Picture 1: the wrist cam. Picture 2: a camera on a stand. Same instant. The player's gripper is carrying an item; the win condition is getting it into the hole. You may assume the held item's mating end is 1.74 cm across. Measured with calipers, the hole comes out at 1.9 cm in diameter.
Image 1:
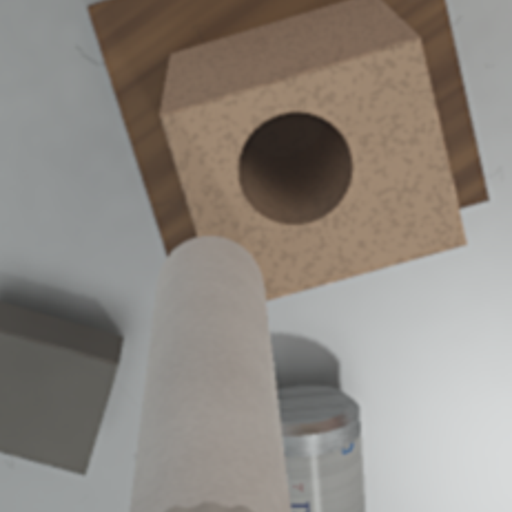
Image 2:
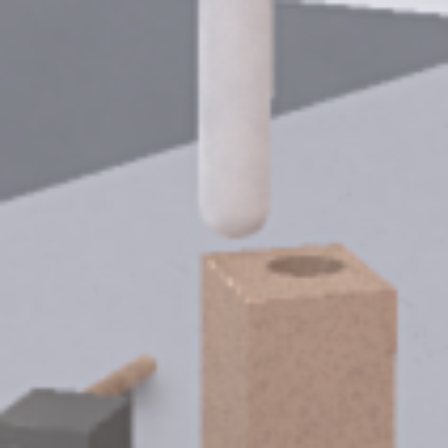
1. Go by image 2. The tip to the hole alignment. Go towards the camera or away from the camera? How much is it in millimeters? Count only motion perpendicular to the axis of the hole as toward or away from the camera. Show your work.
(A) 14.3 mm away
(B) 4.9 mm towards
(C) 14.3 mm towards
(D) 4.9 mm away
Image 2: tip at (235, 237), hole at (304, 266)
Image 1: tip at (210, 274), hole at (295, 169)
Let g be the gap along the axis, d the offset away from image 2's camera, and s the offset to the right in image 2
s ≈ -16.7 mm
In image 2 it looks 7.0 mm out along the axis: 0.97 g + 0.26 d = 7.0
In image 1 it looks -18.0 mm across the axis (right is positive): -0.97 d + 0.25 s = -18.0
Solving: g = 3.4 mm, d = 14.3 mm
Final answer: C
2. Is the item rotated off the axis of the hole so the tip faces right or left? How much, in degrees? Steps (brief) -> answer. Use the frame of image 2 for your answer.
Tip at (235, 237)
50 mm back along its center line: (235, 32)
If it were straight, that would be at (235, 32)
The difference has a component of 0.0 px right
At about 4.22 px/mm, that's 0.0 / 4.22 = 0.0 mm
Its back end leans asin(0.0 / 50) = 0° that way
Final answer: 0°
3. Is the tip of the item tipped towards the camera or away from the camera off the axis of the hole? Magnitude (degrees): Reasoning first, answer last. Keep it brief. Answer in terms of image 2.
If it were straight, the item would be seen about 76° from end-on
It's seen about 76° from end-on
Its back end leans 76 - 76 = 0°
Final answer: 0°
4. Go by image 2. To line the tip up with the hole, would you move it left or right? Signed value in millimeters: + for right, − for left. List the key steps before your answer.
Tip at (235, 237), hole at (304, 266)
Gap along the axis ≈ 3.5 mm
Pushed straight in, it lands at (235, 251)
Its miss has a component of 69.7 px left
Scale that way ≈ 4.18 px/mm
Offset = 69.7 / 4.18 = 16.7 mm
Final answer: 16.7
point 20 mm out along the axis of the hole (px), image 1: (303, 200)
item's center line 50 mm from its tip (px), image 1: (210, 388)
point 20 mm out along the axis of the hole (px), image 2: (305, 183)
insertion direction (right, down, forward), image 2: [0.04, 0.96, 0.29]
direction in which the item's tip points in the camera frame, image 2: [0.04, 0.96, 0.29]
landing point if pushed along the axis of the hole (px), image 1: (210, 267)
